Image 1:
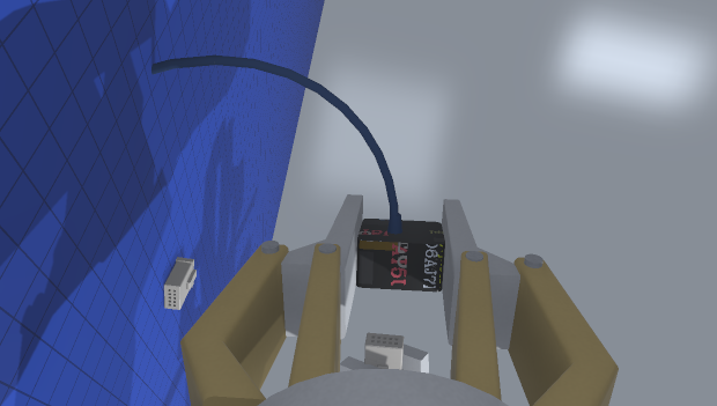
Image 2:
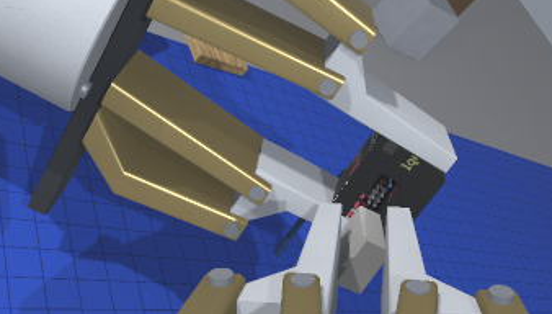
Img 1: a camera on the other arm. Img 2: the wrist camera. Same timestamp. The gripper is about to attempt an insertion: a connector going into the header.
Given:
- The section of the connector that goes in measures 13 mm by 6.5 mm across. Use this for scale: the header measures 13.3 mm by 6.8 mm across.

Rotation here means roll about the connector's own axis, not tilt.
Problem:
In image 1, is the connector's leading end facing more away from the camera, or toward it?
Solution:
toward
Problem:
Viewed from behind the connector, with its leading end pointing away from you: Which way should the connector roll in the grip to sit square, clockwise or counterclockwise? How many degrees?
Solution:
29° counterclockwise
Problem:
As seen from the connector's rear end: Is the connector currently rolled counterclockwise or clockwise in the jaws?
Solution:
clockwise
